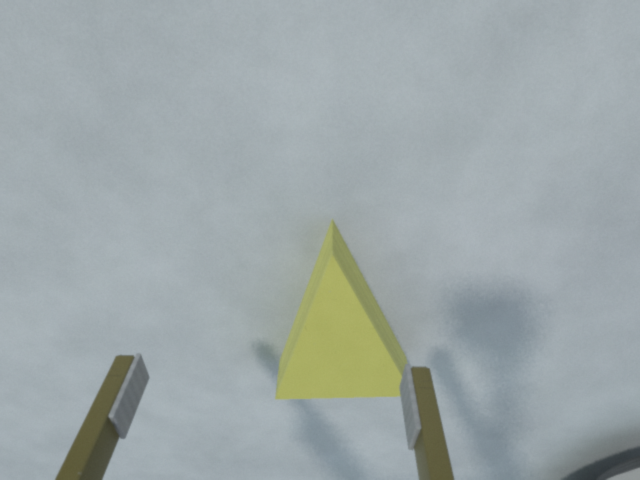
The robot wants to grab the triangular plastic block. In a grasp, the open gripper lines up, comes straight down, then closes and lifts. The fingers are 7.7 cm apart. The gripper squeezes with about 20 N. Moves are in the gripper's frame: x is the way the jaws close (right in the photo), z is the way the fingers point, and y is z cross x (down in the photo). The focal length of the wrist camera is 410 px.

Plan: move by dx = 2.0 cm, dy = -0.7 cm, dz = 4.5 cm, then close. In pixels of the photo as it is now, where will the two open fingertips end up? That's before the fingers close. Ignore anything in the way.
(237, 253) and (441, 262)

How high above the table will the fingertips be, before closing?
0.8 cm

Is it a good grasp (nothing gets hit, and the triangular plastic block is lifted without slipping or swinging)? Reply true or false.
true
